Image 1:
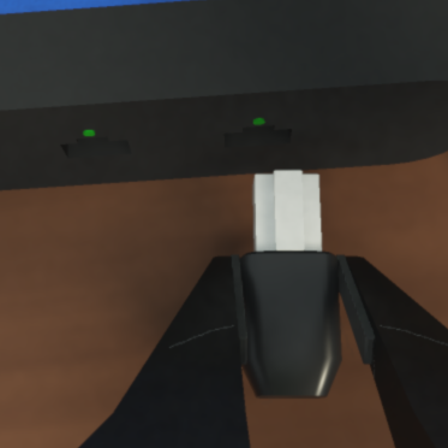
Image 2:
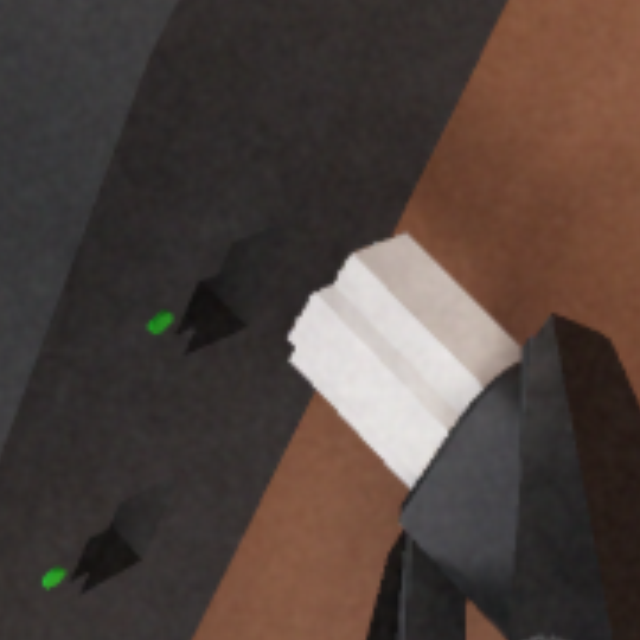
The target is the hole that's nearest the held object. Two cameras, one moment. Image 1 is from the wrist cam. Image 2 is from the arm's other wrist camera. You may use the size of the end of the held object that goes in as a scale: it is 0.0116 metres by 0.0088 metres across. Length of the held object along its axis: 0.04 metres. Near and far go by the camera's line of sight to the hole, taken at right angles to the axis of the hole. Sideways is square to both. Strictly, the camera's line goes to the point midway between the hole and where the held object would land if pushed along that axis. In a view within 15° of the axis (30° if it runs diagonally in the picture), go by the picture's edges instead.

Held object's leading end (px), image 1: x=285, y=179
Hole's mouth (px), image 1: x=257, y=138
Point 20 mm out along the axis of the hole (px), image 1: x=265, y=243
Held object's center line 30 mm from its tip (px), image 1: x=289, y=341
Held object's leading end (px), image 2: x=346, y=294
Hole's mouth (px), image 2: x=240, y=286
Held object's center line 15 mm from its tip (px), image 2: x=477, y=429
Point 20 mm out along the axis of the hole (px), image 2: x=414, y=456
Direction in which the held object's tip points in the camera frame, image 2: [-0.70, -0.63, 0.34]
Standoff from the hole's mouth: 7 mm
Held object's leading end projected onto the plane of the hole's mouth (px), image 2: x=283, y=234
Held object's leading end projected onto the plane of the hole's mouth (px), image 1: x=281, y=142
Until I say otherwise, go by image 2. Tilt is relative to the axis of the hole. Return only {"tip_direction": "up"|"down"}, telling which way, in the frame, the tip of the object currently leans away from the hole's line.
{"tip_direction": "up"}
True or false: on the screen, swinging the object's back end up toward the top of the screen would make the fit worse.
False
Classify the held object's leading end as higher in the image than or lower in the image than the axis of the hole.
Higher
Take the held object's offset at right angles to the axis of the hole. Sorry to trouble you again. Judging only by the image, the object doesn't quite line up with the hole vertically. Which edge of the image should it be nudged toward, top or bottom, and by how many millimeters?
Bottom, 5 mm
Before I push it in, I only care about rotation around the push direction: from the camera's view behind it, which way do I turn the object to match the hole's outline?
Counterclockwise
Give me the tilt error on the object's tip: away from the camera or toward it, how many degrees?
Toward the camera, 2°
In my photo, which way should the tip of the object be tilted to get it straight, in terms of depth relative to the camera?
Away from the camera
